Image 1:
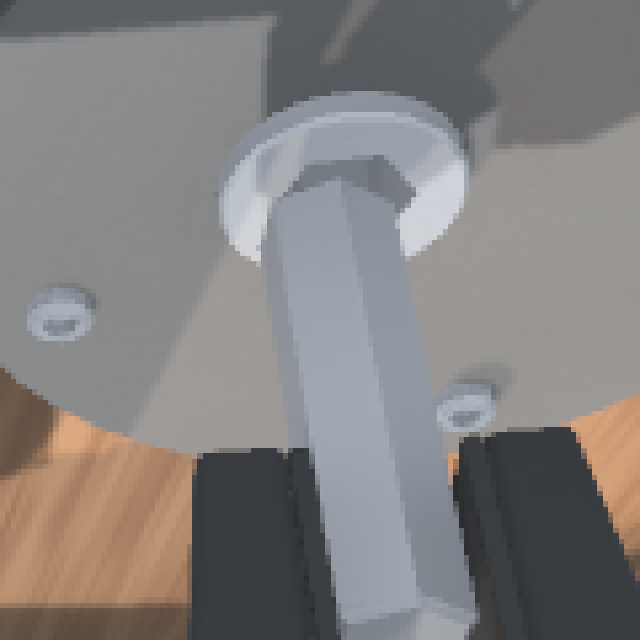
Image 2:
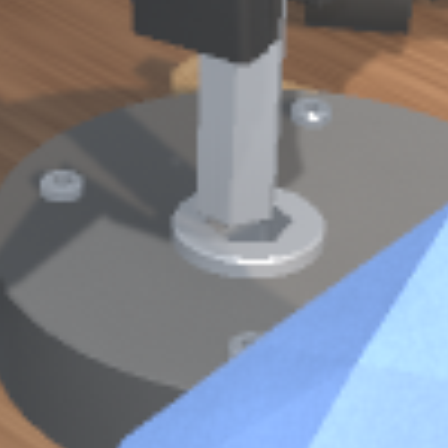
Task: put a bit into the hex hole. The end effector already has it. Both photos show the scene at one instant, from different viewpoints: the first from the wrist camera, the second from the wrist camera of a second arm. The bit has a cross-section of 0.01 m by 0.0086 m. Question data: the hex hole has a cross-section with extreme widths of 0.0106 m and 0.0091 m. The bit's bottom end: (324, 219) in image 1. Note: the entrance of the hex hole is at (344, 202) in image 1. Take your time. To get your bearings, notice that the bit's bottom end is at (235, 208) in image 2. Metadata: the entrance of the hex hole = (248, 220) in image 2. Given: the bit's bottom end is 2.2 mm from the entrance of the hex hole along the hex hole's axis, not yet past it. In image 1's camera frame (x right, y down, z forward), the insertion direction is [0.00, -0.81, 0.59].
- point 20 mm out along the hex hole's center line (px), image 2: (256, 65)
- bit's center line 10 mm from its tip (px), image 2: (238, 131)
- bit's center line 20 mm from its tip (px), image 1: (365, 443)
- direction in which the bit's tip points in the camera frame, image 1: [0.00, -0.81, 0.59]
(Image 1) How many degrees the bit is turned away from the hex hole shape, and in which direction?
18° counterclockwise
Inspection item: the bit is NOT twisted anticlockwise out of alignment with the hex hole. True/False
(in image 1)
False
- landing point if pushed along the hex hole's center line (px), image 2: (234, 225)
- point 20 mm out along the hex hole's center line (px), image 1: (386, 422)
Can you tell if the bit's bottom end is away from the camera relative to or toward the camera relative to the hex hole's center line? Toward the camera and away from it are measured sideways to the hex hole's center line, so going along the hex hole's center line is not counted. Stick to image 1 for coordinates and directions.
toward
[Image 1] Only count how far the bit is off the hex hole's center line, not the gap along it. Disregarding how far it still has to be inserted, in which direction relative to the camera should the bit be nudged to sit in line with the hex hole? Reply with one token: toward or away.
away
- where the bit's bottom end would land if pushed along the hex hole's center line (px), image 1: (320, 196)
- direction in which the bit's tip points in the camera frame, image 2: [-0.03, 0.79, 0.62]
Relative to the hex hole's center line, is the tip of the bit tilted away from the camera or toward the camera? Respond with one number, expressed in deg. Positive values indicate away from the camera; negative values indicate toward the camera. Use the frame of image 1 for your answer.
0
